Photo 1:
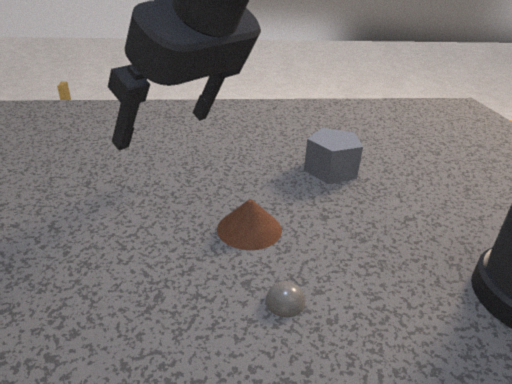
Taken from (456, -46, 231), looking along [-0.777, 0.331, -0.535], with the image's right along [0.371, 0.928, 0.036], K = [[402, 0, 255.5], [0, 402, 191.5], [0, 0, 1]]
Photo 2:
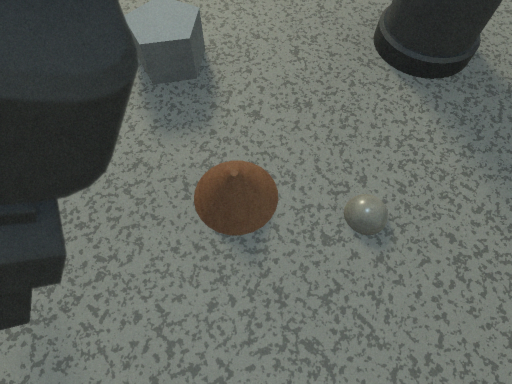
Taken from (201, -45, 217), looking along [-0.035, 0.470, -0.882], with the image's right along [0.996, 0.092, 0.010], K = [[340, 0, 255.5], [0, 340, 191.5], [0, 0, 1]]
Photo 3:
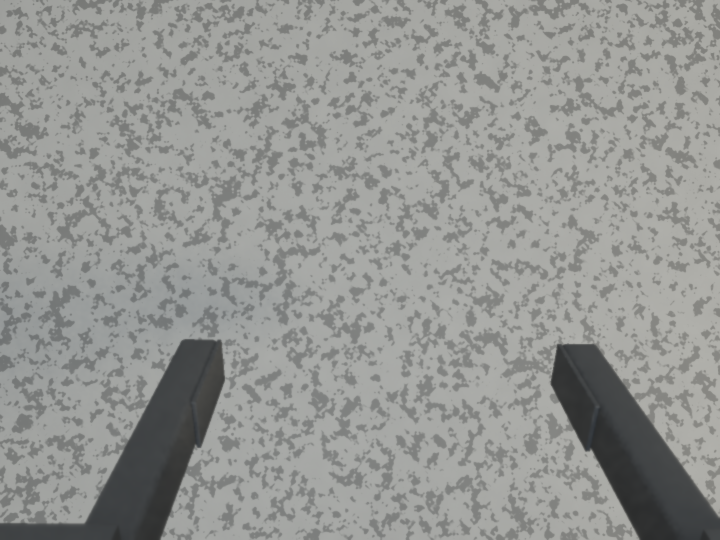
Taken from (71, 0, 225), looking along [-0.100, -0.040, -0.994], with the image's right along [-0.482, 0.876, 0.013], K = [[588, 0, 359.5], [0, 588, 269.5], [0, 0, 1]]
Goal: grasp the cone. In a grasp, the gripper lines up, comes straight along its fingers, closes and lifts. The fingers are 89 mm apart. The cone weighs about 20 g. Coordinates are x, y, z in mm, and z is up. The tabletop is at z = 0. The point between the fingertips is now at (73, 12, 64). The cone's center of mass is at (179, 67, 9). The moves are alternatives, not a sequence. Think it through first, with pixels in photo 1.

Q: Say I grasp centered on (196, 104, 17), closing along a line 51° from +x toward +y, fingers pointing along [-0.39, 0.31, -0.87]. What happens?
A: Open fingertips: (248, 207) and (343, 227)
Their height above the table: 17 mm
Way in: a finger hits the cone at (244, 204).
Answer: A finger hits the cone on the way in.

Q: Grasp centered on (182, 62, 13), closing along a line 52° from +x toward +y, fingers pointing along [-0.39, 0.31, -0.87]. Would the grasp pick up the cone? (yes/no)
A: Open fingertips: (200, 211) and (294, 230)
Their height above the table: 13 mm
Way in: clear.
The fingers overlap it by 13 mm from their tips.
They meet a corner or a slope.
That's too steep for friction to hold.
Answer: no
